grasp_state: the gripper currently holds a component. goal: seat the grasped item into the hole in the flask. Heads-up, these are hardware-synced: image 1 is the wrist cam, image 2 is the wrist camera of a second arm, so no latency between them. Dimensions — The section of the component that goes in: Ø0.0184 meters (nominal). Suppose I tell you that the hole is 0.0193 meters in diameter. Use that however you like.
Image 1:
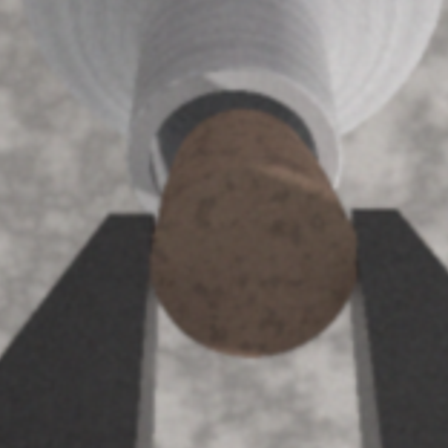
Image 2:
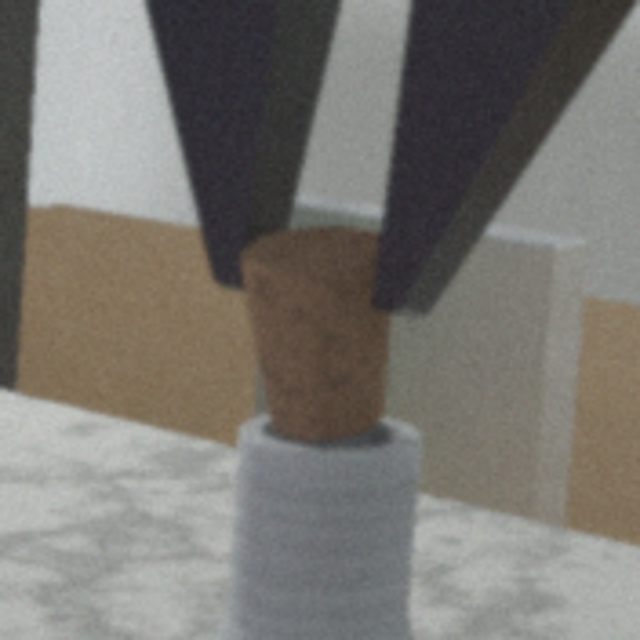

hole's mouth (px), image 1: (233, 163)
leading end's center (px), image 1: (241, 175)
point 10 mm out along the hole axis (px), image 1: (234, 214)
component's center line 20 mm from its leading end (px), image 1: (252, 246)
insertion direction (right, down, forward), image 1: [-0.01, -0.52, 0.86]
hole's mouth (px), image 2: (331, 431)
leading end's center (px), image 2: (328, 415)
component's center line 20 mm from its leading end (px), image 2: (317, 278)
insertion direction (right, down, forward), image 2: [-0.08, 0.99, 0.07]
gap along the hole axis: 0.19 cm
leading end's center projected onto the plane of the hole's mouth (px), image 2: (327, 429)
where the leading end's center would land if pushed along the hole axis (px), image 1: (241, 166)
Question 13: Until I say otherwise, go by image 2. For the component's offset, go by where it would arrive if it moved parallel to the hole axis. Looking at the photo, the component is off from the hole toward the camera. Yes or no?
No
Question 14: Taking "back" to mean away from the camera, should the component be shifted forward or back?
forward
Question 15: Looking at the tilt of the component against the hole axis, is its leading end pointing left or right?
right
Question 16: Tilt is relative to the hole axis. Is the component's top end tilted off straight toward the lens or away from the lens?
Toward the lens, 10.8 degrees.
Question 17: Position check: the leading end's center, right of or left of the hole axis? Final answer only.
left
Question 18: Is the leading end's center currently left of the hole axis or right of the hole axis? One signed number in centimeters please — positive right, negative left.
-0.06
